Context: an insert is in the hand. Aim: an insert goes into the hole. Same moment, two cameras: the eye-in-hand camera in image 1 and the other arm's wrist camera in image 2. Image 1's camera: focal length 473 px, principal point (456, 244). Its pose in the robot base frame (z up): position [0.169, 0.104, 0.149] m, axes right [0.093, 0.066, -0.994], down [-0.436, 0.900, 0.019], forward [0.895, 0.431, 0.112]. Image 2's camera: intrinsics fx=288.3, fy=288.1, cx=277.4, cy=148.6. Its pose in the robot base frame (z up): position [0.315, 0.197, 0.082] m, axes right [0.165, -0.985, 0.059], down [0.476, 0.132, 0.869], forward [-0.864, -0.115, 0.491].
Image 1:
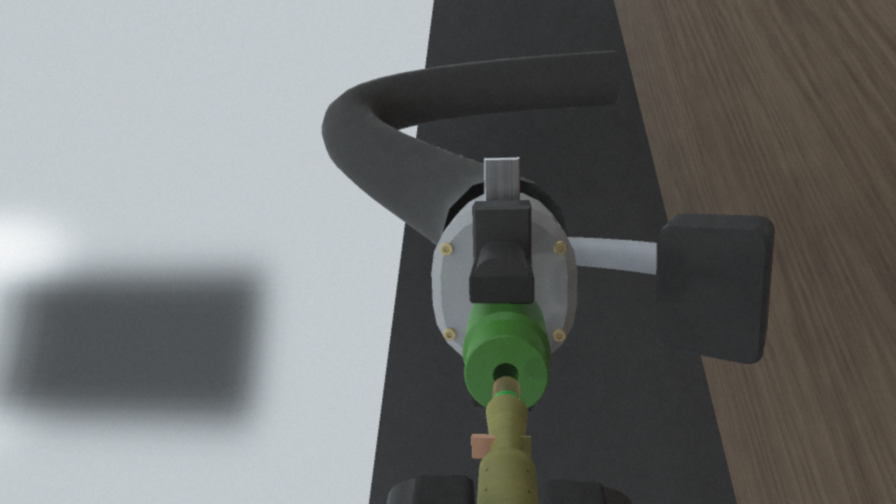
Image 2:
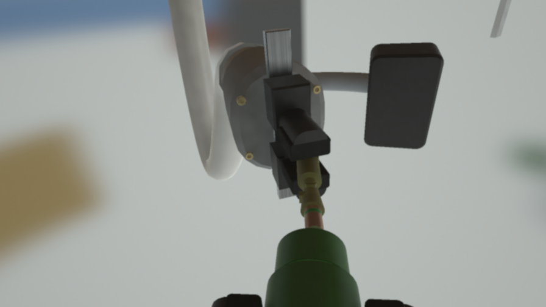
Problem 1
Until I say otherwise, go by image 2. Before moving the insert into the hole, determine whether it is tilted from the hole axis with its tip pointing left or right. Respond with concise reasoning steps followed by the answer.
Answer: Tip at (314, 231)
30 mm back along its center line: (309, 176)
If it were straight, that would be at (312, 177)
The difference has a component of 3.8 px left
At about 2.47 px/mm, that's 3.8 / 2.47 = 1.5 mm
Its back end leans asin(1.5 / 30) = 3° that way, so its tip points right
Answer: Right
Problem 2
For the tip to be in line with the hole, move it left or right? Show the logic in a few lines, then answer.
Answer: Tip at (314, 231), hole at (311, 251)
Gap along the axis ≈ 7.9 mm
Pushed straight in, it lands at (315, 251)
Its miss has a component of 4.0 px right
Scale that way ≈ 3.43 px/mm
Offset = 4.0 / 3.43 = 1.2 mm
Answer: Left
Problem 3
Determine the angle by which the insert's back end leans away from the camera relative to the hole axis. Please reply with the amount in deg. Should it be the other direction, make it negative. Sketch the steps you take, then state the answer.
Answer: Tip at (314, 231)
30 mm back along its center line: (309, 176)
If it were straight, that would be at (312, 177)
The difference has a component of 0.4 px toward the camera
At about 2.01 px/mm, that's 0.4 / 2.01 = 0.2 mm
Its back end leans asin(0.2 / 30) = 0° that way
Answer: 0
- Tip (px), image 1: (506, 387)
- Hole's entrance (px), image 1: (506, 375)
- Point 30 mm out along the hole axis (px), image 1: (505, 454)
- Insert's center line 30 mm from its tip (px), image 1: (507, 486)
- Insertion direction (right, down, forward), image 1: [0.10, -0.20, 0.97]
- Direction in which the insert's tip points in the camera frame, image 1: [0.10, -0.25, 0.96]
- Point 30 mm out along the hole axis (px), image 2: (310, 189)
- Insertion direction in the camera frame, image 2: [-0.09, 0.50, -0.86]
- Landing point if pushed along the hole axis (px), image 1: (506, 370)
